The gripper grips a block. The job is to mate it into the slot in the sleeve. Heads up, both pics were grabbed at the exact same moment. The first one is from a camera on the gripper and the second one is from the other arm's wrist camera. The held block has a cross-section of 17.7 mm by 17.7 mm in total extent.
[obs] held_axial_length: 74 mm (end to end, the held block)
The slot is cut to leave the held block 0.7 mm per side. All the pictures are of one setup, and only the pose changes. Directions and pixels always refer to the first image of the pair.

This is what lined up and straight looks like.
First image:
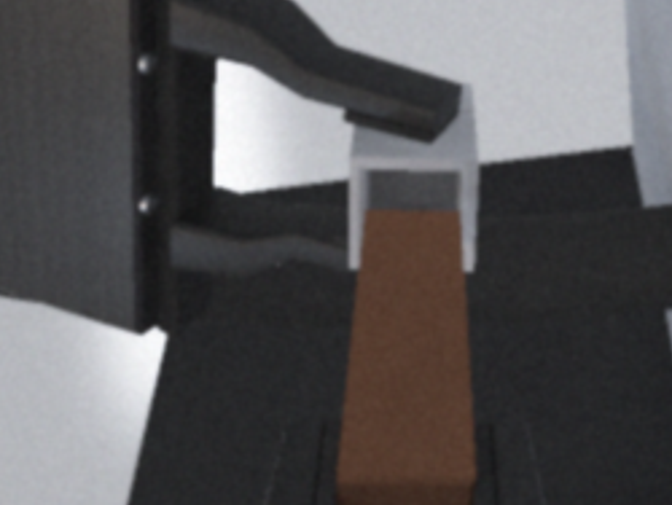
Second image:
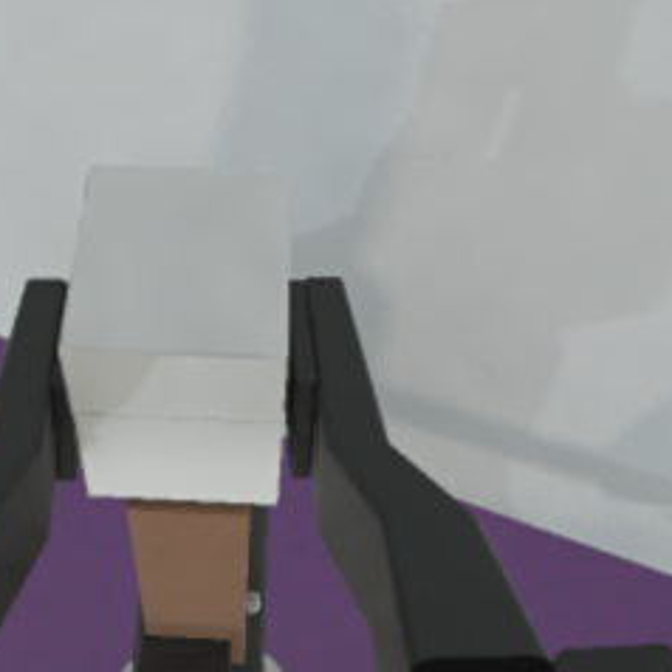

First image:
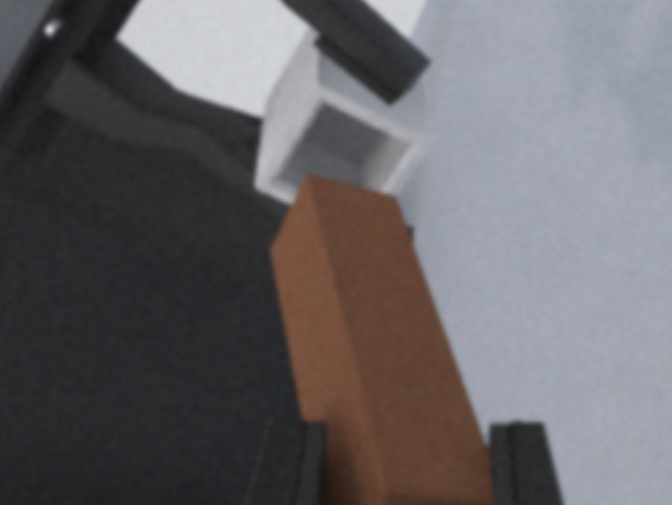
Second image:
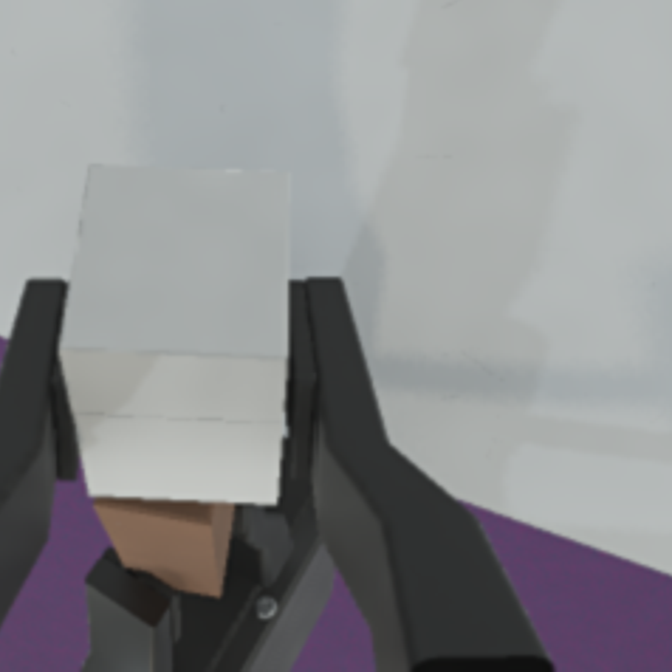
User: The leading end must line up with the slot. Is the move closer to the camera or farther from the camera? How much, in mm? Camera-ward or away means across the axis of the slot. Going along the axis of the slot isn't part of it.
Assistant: Closer, 3.8 mm
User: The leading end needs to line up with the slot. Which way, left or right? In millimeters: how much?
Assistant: Right, 2.2 mm
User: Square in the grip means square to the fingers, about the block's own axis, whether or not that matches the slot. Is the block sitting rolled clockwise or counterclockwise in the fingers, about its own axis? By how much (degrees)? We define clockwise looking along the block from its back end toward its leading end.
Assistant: Clockwise, 23.2°
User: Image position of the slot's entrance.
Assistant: [343, 165]
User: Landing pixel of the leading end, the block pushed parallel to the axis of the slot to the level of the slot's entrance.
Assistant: [332, 182]
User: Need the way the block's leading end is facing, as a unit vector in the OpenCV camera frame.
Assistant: [-0.26, -0.53, 0.81]

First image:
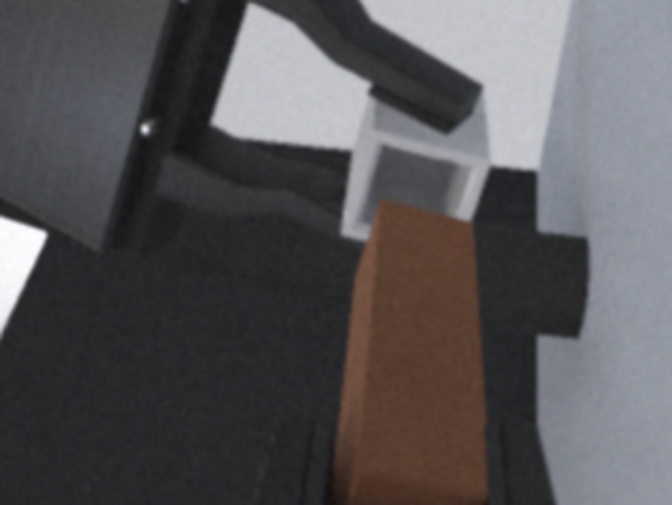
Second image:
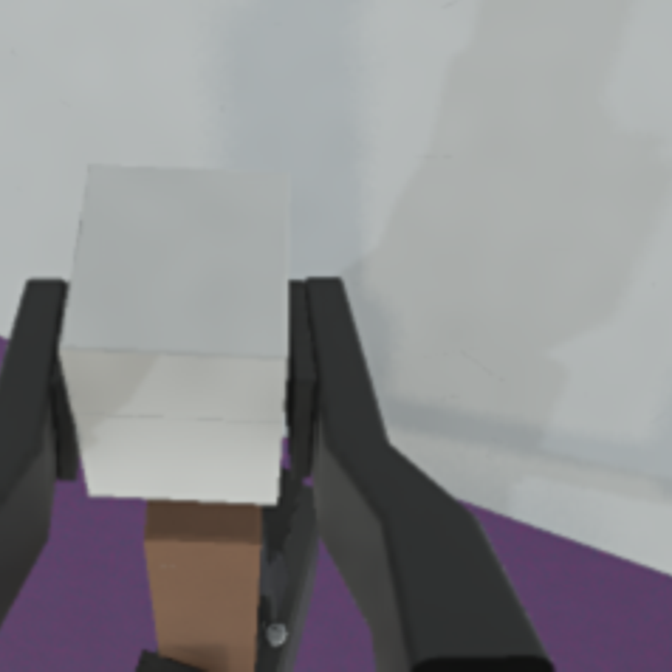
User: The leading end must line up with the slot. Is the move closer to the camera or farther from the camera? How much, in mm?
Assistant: Farther, 1.9 mm
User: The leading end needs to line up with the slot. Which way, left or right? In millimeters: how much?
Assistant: Right, 0.1 mm
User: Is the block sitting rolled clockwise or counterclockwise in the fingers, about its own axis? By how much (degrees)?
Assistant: Clockwise, 15.0°
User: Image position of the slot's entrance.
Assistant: [415, 198]
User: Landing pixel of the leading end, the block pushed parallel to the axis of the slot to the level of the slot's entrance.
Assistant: [415, 190]
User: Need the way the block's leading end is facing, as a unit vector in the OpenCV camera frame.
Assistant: [-0.03, -0.44, 0.90]

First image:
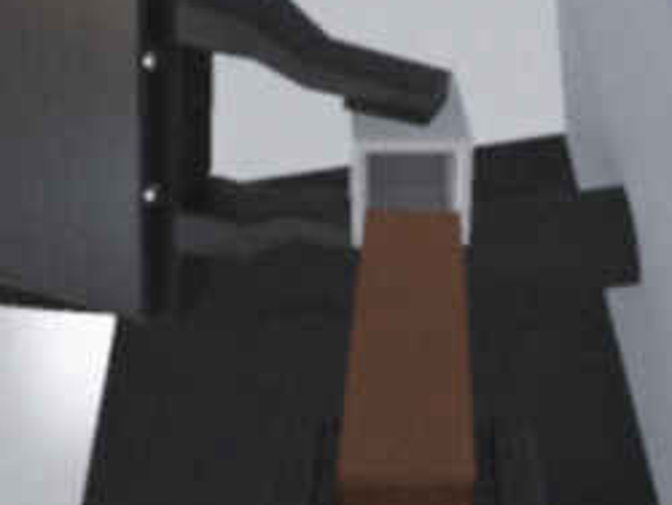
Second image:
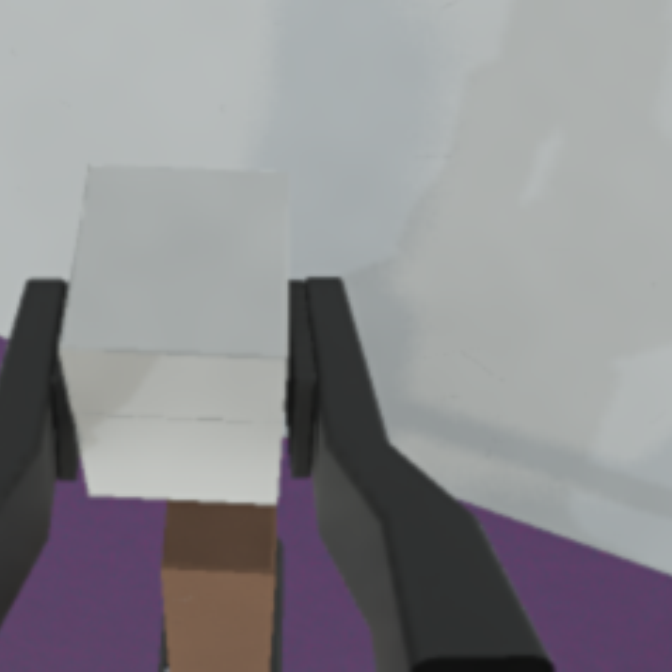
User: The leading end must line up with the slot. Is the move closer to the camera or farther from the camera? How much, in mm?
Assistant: Farther, 4.7 mm
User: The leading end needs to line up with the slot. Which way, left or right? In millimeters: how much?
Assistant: Right, 1.5 mm
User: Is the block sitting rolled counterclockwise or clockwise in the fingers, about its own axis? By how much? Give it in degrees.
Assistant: 0.0°
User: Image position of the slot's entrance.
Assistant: [412, 193]
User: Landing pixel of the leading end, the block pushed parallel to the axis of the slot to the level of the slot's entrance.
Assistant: [402, 175]
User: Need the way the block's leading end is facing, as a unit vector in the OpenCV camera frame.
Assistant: [-0.04, -0.43, 0.90]

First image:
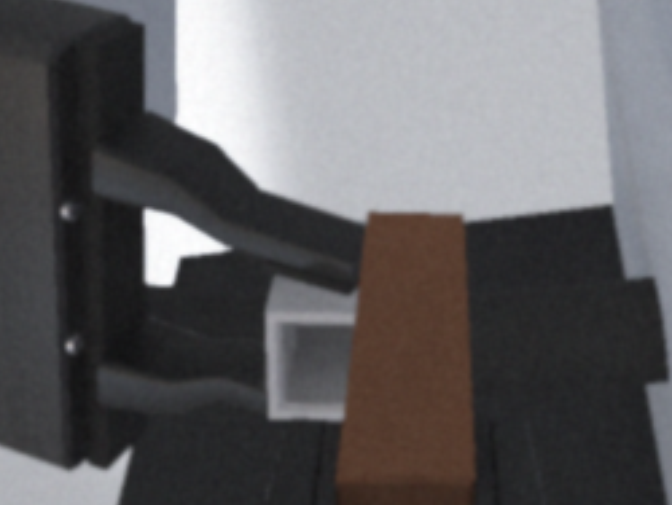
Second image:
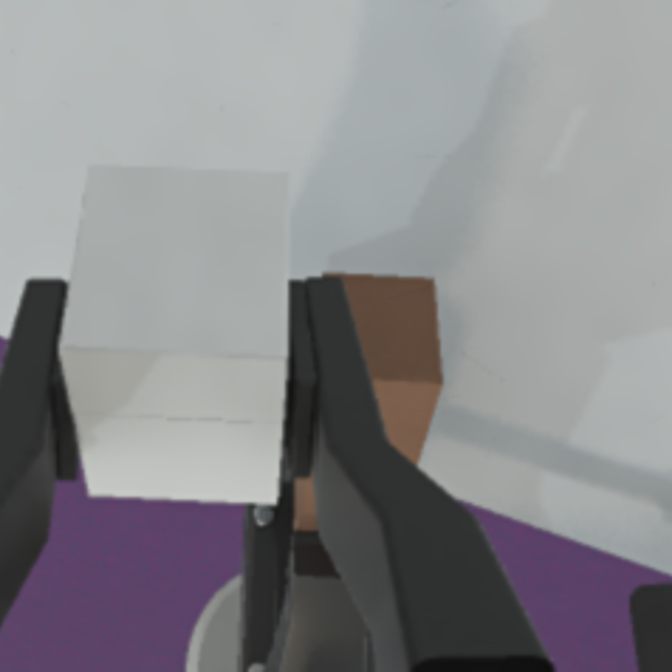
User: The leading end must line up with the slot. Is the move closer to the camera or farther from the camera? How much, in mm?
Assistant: Farther, 28.8 mm
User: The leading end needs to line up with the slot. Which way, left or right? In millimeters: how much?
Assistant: Left, 14.3 mm
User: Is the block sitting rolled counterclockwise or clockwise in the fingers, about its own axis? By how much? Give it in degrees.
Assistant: 0.0°
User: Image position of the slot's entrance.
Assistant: [330, 367]
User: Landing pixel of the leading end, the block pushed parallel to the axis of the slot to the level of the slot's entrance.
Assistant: [414, 246]
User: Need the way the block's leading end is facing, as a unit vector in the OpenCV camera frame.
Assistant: [-0.03, -0.42, 0.91]
